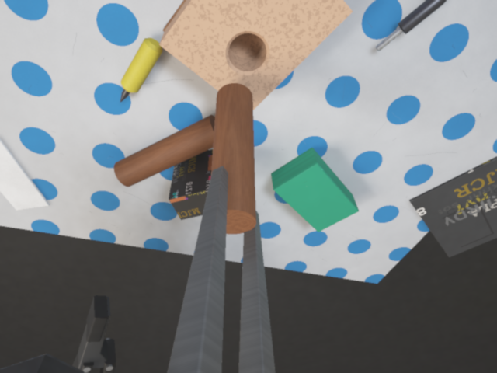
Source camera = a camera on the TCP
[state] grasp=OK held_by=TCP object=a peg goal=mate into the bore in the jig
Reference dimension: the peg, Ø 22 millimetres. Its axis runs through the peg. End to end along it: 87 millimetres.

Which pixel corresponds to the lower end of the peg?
(234, 98)

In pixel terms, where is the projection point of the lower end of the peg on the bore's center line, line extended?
(248, 60)

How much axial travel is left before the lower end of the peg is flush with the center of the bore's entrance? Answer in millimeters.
9.1 mm

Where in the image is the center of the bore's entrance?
(247, 54)

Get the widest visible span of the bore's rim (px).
39

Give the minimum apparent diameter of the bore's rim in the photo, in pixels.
38

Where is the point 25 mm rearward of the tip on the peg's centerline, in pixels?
(234, 127)

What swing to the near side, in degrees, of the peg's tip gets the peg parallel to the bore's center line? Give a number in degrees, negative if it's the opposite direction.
-12

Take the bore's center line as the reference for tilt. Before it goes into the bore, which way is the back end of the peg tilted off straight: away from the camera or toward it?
The back end is tilted 12° away from the camera.

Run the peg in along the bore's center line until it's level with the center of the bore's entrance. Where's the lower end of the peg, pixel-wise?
(234, 91)

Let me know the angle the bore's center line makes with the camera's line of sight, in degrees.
21

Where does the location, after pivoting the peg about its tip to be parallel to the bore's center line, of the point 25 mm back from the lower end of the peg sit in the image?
(235, 119)

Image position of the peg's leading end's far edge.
(236, 112)

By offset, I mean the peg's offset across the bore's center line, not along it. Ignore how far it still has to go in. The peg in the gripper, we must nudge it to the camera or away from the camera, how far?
To the camera, 22.5 mm.

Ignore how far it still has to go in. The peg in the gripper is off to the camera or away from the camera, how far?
Away from the camera, 22.5 mm.

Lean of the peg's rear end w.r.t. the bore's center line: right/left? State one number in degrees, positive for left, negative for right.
+3

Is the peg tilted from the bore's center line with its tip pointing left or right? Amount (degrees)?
3° right
